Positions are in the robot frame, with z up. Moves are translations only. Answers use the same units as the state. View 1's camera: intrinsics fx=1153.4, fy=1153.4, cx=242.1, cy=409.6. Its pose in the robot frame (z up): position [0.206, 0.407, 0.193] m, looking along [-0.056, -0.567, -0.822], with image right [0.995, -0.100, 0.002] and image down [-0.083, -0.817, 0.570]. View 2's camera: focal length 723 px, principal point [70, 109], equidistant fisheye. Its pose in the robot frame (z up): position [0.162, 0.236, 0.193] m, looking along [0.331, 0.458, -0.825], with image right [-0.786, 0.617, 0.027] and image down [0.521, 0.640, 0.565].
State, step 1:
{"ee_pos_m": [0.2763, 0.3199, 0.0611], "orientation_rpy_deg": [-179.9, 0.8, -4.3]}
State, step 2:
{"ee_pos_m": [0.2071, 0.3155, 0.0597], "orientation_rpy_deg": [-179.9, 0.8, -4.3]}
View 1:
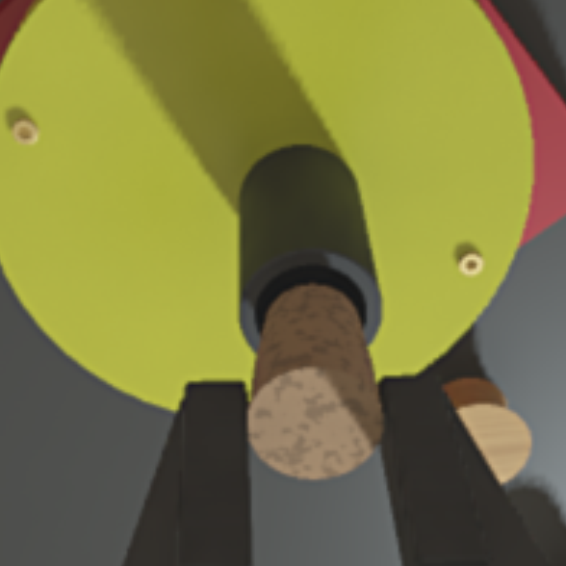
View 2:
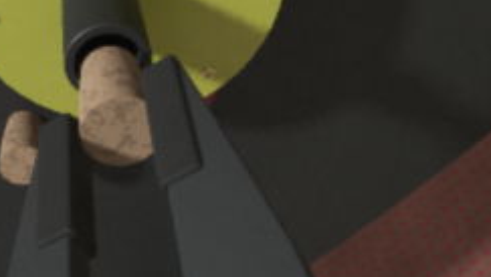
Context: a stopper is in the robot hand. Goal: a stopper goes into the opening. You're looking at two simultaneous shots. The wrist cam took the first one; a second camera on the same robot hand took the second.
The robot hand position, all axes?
[0.2071, 0.3155, 0.0597]
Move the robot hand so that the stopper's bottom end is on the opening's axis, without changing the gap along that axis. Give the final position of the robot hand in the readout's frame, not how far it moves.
[0.2071, 0.3154, 0.0597]
